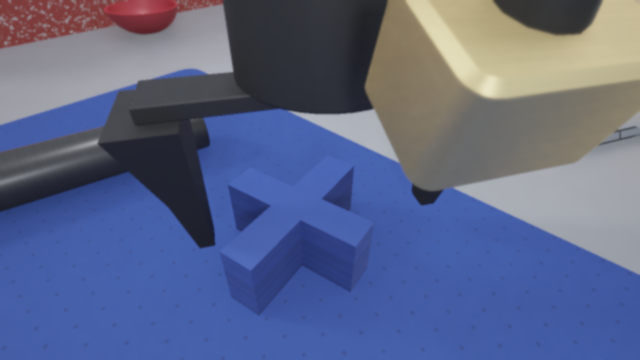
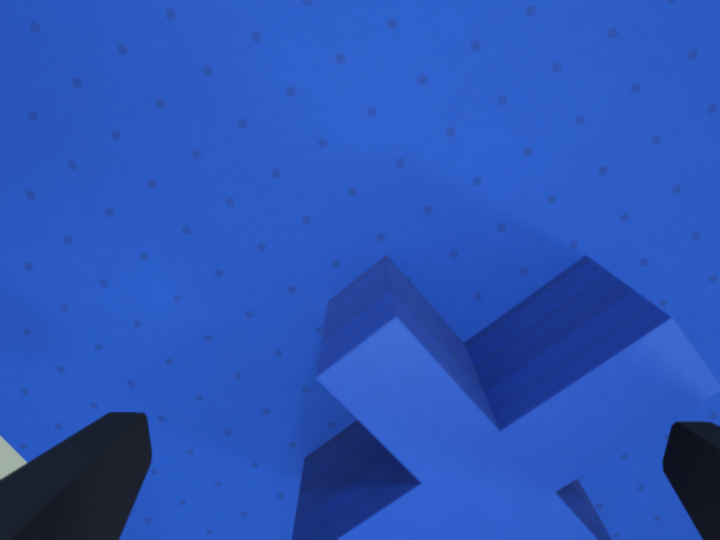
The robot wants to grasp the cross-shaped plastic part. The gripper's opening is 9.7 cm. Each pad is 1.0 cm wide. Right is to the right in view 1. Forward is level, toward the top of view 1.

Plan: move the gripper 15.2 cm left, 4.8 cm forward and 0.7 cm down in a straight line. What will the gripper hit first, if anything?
The cross-shaped plastic part
